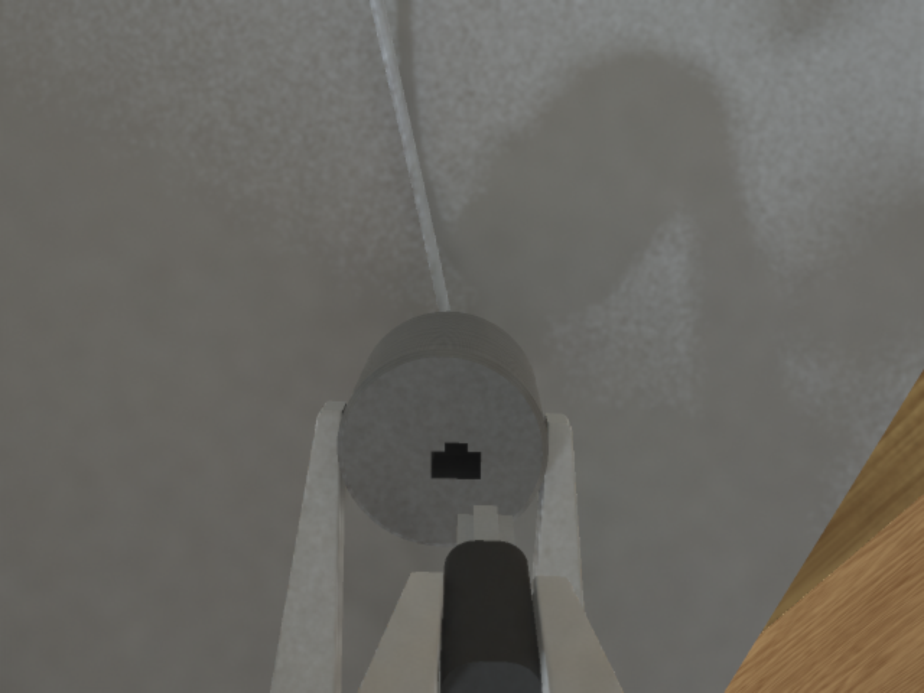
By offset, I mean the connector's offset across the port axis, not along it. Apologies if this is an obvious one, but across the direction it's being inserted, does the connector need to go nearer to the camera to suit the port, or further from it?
nearer
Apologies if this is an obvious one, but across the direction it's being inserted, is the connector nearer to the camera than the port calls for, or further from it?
further
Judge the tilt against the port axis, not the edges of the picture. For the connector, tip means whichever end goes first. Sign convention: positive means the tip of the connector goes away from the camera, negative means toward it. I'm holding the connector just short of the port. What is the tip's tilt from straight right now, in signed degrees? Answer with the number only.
-4
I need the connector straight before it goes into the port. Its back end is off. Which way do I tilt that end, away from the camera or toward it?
Toward the camera.
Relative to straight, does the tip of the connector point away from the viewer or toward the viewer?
toward
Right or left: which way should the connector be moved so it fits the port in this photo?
left
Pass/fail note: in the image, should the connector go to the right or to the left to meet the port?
To the left
